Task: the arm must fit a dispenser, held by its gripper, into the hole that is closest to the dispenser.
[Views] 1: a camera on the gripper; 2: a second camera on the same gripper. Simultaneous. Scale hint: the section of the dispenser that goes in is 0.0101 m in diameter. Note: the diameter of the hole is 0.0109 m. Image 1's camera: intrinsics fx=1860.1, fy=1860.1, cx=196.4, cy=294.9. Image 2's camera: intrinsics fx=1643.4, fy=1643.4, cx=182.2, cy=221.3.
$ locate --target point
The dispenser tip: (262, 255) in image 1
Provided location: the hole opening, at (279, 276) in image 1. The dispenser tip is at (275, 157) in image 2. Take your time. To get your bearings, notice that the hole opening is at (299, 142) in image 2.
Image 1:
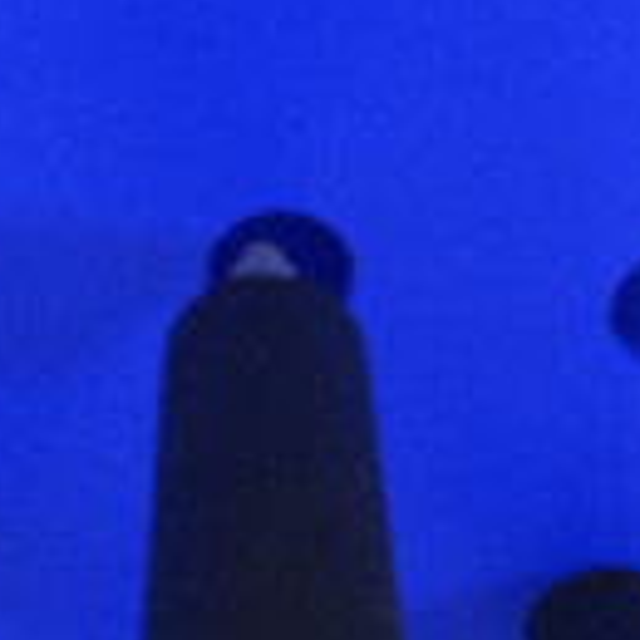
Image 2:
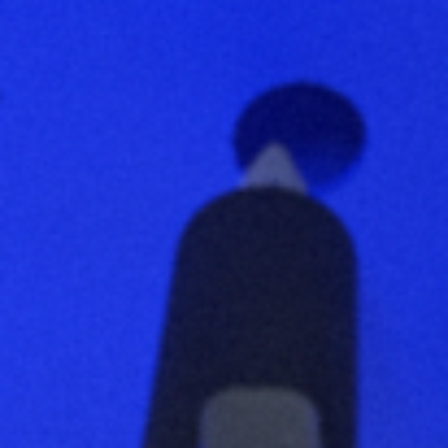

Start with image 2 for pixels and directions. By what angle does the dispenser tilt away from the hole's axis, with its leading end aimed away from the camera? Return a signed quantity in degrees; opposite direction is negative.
0
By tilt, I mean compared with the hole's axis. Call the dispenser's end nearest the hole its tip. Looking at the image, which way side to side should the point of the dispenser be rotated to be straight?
Left
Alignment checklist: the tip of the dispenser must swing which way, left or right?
left
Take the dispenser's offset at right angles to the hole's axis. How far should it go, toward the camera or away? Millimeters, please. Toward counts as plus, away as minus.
+1 mm
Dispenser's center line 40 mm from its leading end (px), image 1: (270, 588)
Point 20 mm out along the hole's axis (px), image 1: (286, 437)
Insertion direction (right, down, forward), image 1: [0.02, -0.51, 0.86]
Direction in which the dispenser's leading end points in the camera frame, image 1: [0.02, -0.45, 0.89]
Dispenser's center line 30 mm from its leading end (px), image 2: (255, 380)
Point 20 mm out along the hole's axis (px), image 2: (311, 279)
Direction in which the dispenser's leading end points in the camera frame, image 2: [0.09, -0.51, 0.85]
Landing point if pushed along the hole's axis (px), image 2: (275, 155)
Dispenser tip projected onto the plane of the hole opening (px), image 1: (262, 253)
